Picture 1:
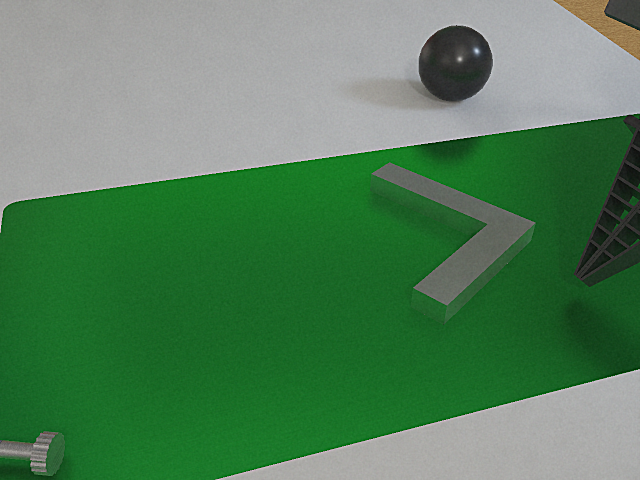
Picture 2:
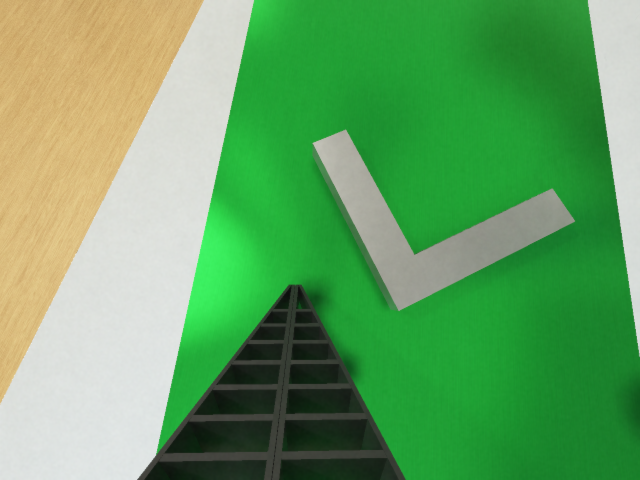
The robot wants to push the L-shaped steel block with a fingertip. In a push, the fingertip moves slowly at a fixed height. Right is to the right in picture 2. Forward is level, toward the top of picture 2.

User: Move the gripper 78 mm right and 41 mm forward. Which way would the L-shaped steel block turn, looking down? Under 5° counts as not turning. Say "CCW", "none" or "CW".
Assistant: none

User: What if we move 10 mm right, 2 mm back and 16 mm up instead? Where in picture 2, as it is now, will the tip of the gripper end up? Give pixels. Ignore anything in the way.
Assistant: (313, 296)

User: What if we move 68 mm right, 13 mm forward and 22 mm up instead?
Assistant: (427, 265)

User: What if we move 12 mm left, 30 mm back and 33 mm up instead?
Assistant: (260, 363)

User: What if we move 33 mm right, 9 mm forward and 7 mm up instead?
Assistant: (354, 276)
